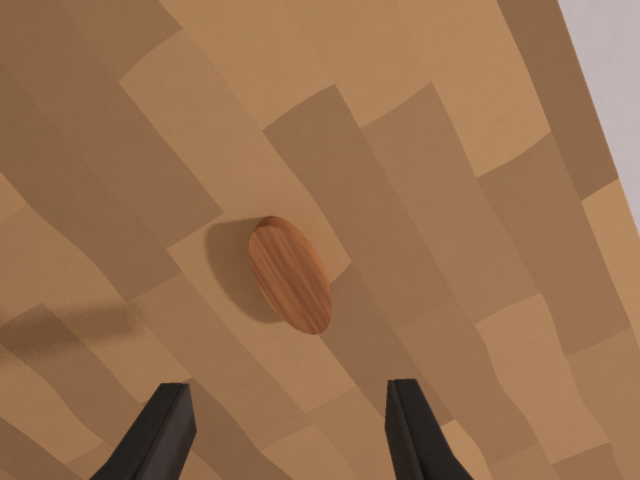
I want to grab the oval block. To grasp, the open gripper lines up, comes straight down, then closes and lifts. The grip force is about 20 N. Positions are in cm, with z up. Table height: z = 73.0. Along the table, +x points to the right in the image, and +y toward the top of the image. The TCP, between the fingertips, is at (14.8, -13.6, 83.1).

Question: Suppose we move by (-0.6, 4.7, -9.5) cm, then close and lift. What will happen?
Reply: It slips out as the fingers close.
